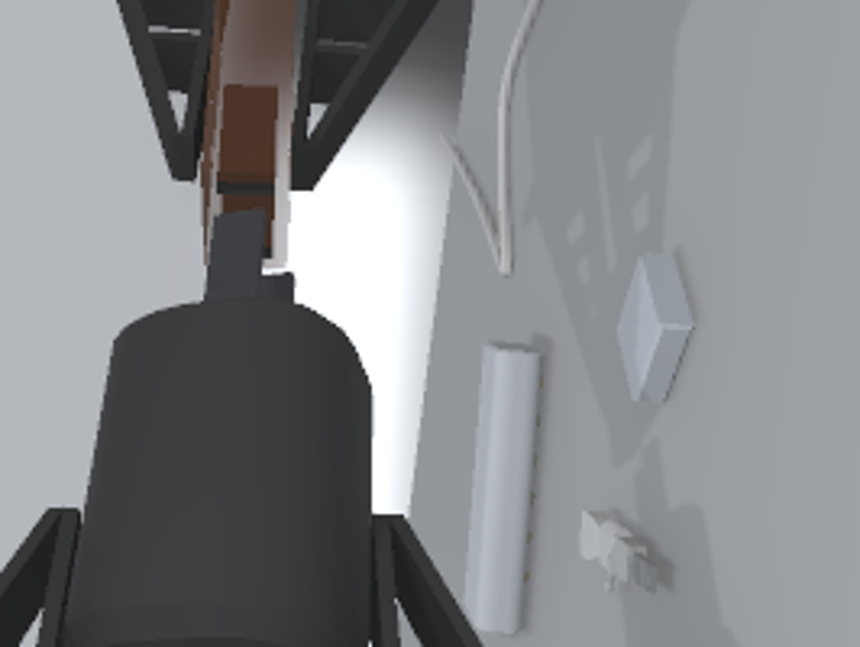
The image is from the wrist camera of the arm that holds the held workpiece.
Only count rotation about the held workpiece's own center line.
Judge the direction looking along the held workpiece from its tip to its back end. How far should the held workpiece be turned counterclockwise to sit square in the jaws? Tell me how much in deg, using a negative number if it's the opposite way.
+18

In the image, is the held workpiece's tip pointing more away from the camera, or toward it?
away
